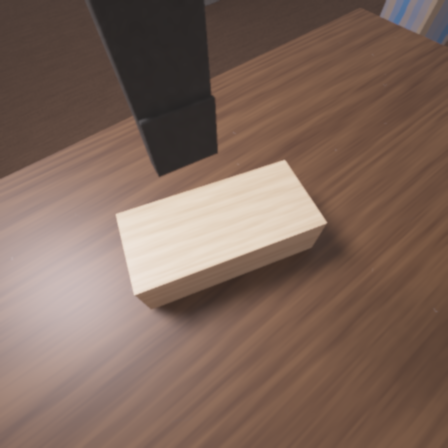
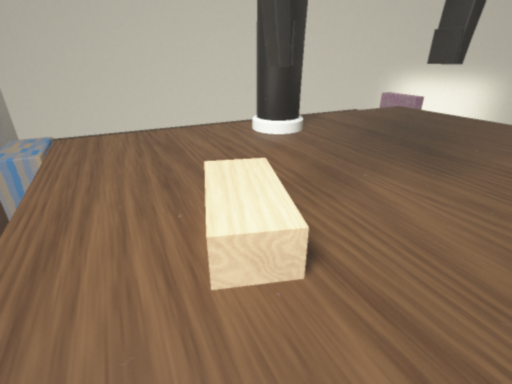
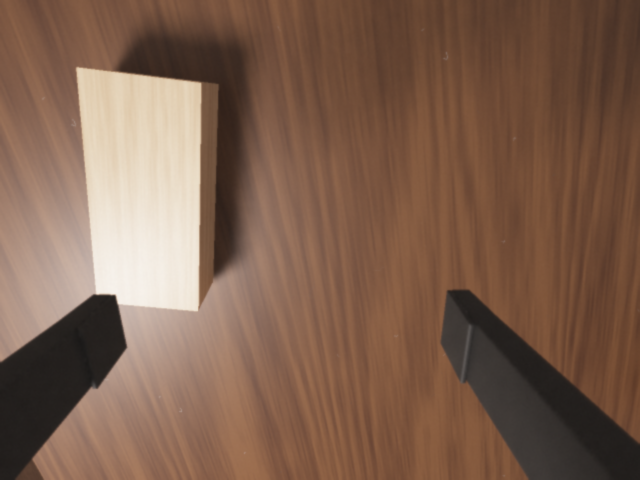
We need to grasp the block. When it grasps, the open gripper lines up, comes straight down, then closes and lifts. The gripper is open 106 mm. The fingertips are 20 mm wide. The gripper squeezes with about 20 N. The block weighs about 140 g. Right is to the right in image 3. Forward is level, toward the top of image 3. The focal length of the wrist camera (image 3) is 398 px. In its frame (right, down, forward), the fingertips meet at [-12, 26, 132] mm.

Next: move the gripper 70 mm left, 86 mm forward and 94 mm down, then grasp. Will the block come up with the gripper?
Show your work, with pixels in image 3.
Open fingertips: [28, 55] and [255, 54]
Their height above the table: 20 mm
Way in: clear.
The fingers overlap it by 15 mm from their tips.
They meet a corner or a slope.
That's too steep for friction to hold.
Answer: No.
